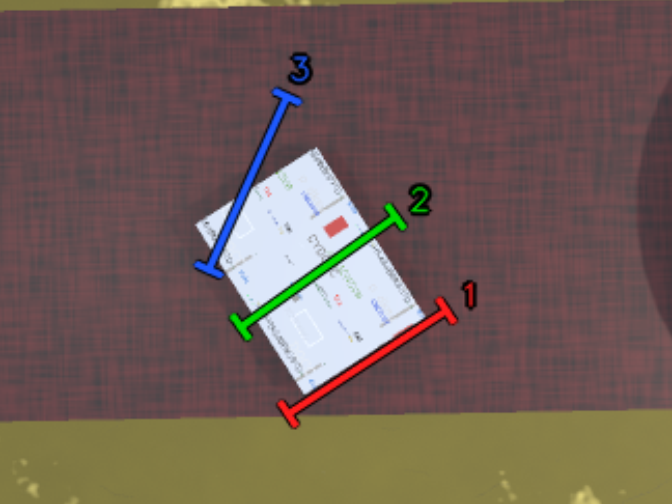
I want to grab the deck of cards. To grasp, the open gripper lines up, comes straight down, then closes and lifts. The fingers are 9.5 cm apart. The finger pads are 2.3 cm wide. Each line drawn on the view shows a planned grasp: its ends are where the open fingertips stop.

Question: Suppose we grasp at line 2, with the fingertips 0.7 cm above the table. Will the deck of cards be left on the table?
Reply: No
